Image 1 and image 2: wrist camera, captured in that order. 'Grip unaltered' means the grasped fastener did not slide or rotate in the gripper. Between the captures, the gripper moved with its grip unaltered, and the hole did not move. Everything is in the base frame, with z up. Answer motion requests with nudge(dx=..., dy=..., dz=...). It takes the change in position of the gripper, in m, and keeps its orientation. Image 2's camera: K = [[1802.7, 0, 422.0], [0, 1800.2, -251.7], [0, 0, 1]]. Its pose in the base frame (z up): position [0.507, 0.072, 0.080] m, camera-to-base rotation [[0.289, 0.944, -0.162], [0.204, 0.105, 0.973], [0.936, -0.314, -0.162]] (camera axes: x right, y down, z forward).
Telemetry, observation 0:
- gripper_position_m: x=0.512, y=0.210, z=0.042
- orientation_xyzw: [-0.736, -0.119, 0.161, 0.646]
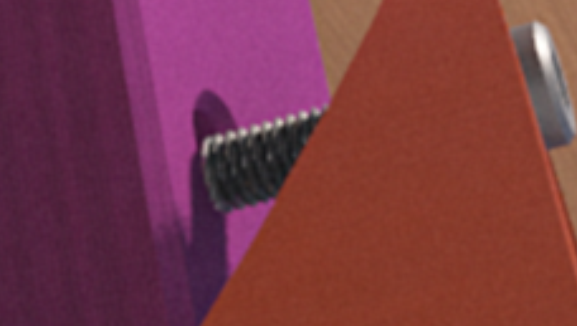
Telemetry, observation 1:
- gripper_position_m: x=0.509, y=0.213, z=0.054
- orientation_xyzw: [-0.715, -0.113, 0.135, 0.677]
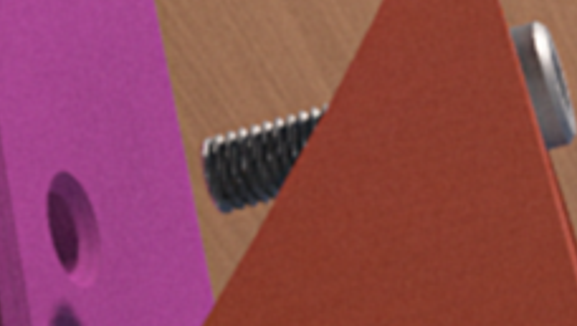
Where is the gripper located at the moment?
x=0.509, y=0.213, z=0.054

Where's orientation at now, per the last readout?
[-0.715, -0.113, 0.135, 0.677]

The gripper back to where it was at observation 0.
nudge(dx=0.003, dy=-0.003, dz=-0.012)
